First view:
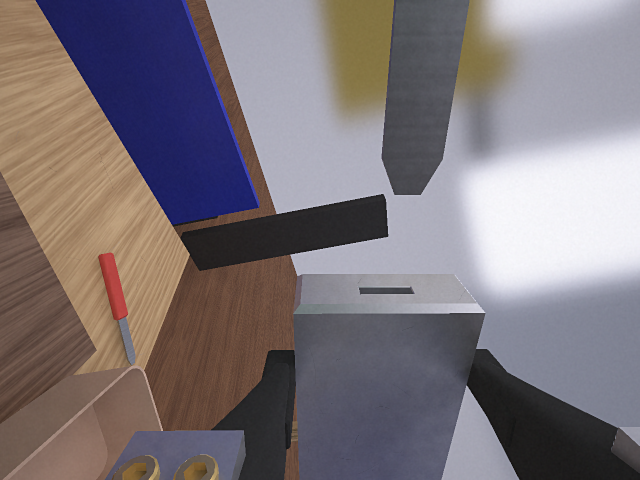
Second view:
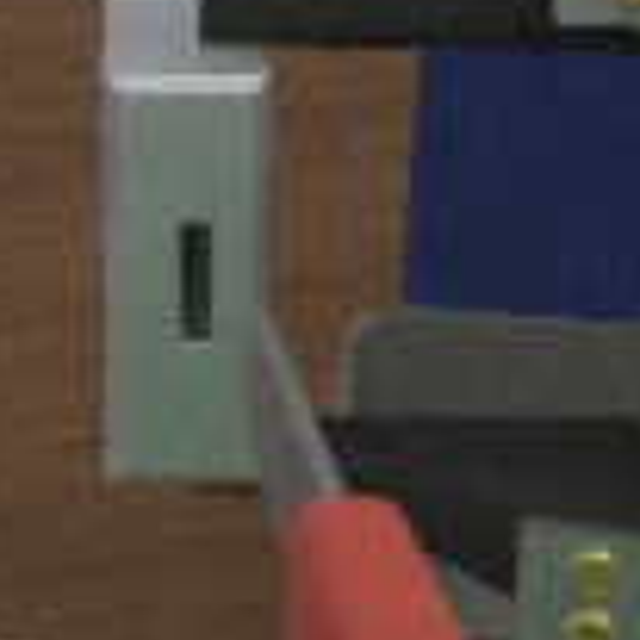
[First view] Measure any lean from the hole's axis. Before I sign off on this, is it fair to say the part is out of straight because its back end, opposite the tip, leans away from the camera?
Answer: No

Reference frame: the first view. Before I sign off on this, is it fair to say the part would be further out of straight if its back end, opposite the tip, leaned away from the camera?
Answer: No

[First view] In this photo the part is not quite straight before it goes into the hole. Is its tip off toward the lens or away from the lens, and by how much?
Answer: Away from the lens, 3°

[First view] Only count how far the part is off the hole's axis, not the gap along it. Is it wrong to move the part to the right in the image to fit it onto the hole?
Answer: Yes

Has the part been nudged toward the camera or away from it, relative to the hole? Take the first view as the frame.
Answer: Toward it
